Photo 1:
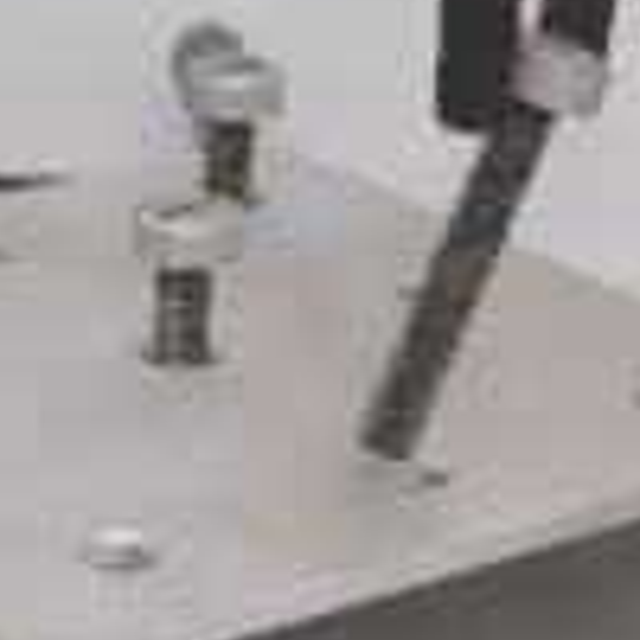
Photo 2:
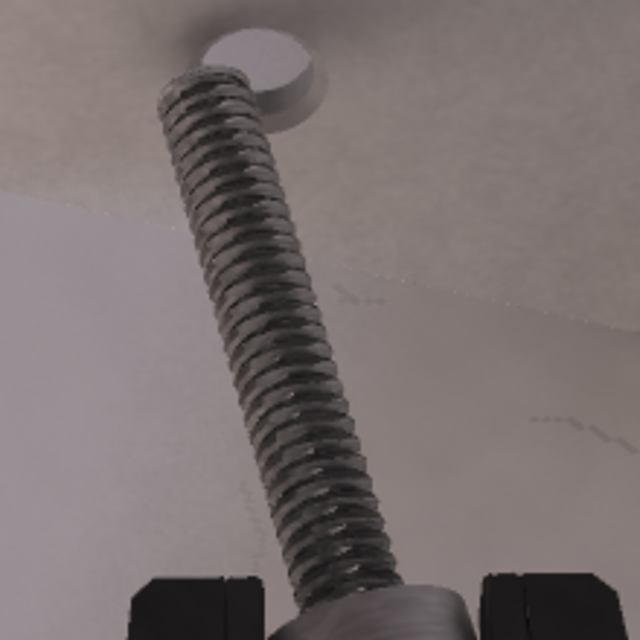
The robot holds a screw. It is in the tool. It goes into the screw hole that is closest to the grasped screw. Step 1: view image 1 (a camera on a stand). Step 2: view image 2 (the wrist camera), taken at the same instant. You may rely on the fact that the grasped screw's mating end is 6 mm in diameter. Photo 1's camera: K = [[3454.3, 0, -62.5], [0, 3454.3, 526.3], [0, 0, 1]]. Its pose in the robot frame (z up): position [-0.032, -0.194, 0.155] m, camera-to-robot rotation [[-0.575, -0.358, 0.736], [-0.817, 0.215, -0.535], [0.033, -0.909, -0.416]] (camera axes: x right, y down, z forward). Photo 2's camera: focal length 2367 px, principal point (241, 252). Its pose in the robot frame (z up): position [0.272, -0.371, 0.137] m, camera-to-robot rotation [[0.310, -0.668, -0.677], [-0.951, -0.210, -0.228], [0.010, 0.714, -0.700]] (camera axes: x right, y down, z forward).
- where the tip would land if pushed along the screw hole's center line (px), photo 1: (378, 476)
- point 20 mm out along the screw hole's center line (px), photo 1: (429, 267)

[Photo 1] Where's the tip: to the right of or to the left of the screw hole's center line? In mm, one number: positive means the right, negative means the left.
-2.8
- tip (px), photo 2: (203, 93)
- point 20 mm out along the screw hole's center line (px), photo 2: (262, 322)
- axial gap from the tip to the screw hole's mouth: 2.5 mm

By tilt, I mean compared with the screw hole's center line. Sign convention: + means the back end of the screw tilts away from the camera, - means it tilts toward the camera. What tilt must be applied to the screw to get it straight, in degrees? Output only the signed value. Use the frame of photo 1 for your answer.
-6.3

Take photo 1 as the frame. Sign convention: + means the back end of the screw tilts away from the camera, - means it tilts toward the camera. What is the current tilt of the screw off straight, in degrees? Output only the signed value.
+6.3
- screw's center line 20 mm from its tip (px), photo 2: (285, 376)

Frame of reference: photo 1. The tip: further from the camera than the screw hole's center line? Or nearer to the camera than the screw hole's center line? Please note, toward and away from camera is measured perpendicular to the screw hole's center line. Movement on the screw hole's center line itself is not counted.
nearer
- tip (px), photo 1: (380, 451)
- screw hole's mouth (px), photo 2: (256, 82)
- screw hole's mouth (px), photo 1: (409, 470)
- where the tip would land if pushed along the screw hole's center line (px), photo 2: (203, 65)
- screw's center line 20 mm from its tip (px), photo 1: (465, 254)

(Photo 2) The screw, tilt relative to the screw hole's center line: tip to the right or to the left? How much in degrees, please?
13.3° left

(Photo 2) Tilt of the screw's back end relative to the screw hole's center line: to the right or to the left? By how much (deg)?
13.3° right

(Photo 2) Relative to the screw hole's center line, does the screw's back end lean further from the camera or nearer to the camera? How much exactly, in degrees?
12.7° further

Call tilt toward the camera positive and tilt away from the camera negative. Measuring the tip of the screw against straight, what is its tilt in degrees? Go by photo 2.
+12.7°
